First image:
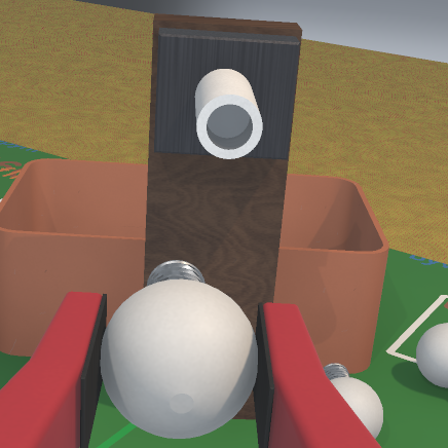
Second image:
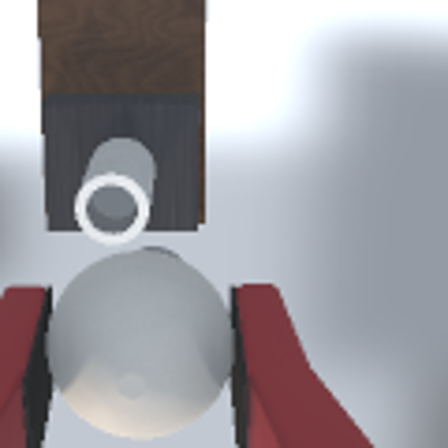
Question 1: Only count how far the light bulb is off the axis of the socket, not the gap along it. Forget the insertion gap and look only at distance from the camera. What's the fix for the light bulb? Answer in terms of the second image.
Move it away from the camera.
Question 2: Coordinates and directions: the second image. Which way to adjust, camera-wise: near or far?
Far.
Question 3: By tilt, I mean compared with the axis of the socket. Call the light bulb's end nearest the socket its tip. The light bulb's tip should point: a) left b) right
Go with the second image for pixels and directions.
a
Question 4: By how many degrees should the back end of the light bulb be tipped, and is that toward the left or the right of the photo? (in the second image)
2°, toward the right.
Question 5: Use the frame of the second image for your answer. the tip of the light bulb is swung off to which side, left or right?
right
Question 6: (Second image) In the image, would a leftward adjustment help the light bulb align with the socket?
Yes
